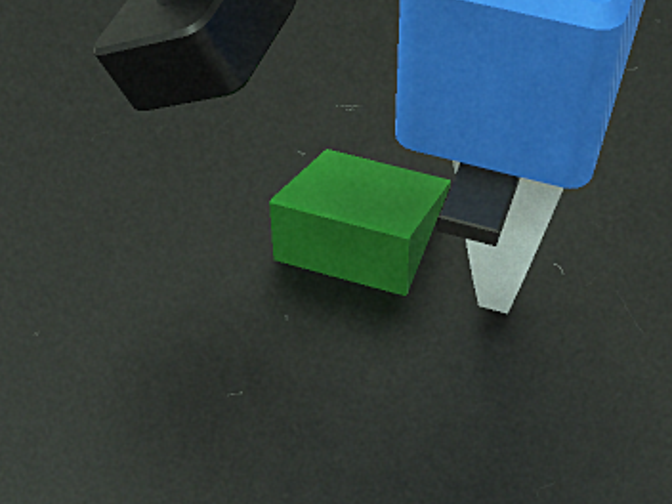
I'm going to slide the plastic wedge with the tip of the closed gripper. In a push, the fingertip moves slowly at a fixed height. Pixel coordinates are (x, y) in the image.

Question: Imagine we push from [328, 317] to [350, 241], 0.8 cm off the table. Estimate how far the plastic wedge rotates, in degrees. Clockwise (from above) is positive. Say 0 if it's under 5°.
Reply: 0
